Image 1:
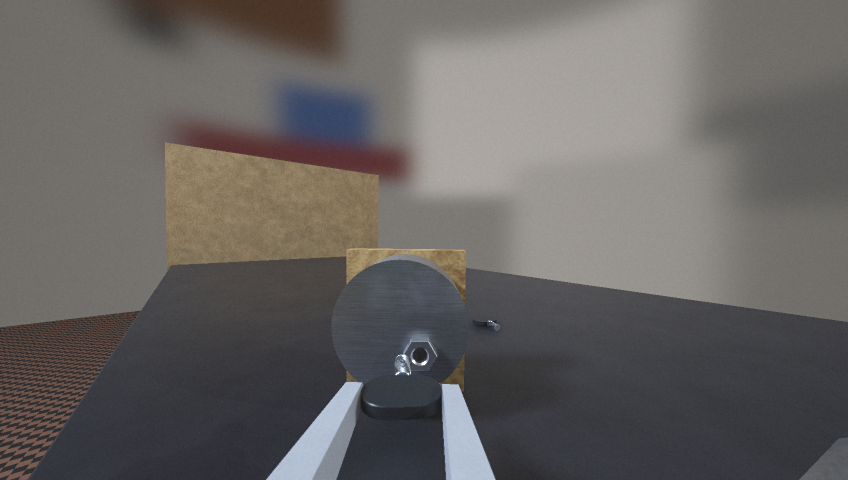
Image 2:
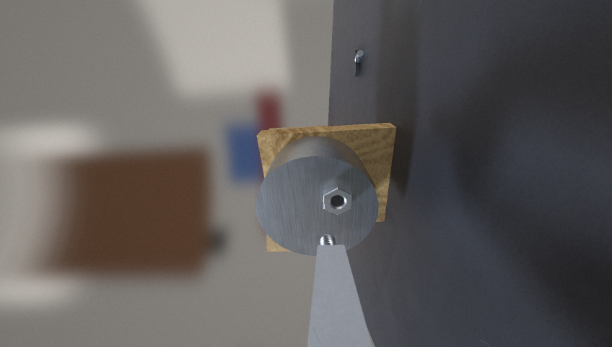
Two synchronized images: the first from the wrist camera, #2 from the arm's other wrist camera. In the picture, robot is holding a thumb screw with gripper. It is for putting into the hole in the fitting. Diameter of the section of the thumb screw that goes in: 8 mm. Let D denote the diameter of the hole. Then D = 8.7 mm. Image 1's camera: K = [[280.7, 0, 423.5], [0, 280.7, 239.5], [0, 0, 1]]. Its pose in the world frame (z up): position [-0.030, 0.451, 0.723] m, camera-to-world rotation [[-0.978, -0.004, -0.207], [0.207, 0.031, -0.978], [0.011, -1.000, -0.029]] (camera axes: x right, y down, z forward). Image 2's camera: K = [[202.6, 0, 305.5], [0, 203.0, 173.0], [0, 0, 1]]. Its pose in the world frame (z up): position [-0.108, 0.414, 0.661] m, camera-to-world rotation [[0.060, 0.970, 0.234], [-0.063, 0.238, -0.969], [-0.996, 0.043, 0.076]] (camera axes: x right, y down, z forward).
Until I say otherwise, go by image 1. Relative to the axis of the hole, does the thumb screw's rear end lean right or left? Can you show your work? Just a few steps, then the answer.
Tip at (402, 361)
30 mm back along its center line: (401, 398)
If it were straight, that would be at (395, 398)
The difference has a component of 6.6 px right
At about 2.64 px/mm, that's 6.6 / 2.64 = 2.5 mm
Its rear end leans asin(2.5 / 30) = 5° that way, so its tip points left
Answer: Right
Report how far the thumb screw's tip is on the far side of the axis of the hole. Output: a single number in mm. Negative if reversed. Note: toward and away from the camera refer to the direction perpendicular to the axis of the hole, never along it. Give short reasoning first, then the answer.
Image 1: tip at (402, 361), hole at (419, 356)
Image 2: tip at (327, 239), hole at (337, 202)
Let g be the gap along the axis, d the offset away from image 1's camera, and s the offset to the right in image 1
s ≈ -8.5 mm
In image 1 it looks 3.1 mm out along the axis: 0.41 g + 0.91 d + 0.05 s = 3.1
In image 2 it looks 18.6 mm out along the axis: 0.58 g + 0.2 d - 0.79 s = 18.6
Solving: g = 22.7 mm, d = -6.3 mm
Answer: -6.3
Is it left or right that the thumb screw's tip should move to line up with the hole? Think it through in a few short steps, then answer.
Tip at (402, 361), hole at (419, 356)
Gap along the axis ≈ 22.8 mm
Pushed straight in, it lands at (406, 343)
Its miss has a component of 15.1 px left
Scale that way ≈ 1.77 px/mm
Offset = 15.1 / 1.77 = 8.5 mm
Answer: Right
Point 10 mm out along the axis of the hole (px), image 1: (419, 364)
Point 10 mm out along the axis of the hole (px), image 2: (339, 212)
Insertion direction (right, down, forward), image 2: [0.05, -0.45, 0.89]
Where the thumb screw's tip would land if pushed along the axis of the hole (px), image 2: (325, 212)
